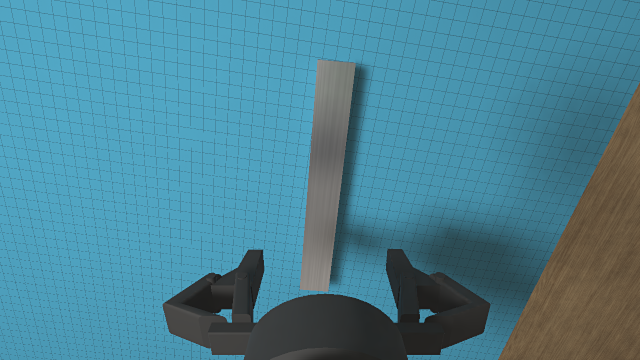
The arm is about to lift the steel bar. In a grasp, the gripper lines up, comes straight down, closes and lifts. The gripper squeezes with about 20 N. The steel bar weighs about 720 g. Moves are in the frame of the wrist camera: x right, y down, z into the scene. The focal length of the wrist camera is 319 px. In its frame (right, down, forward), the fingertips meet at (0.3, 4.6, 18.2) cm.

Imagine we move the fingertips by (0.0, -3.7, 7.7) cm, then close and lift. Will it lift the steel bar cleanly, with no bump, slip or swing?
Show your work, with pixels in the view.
Open fingertips: (280, 191) and (366, 190)
Their height above the table: 1.0 cm
Way in: clear.
The fingers overlap it by 0.9 cm from their tips.
Width at the pads: 2.6 cm
Once gripped, the pads press on it about 5° from head-on.
Weight: about 720 g
Center of mass: (323, 188), 0.3 cm horizontally from the middle of where it's gripped
The pads can hold that.
Answer: Yes.
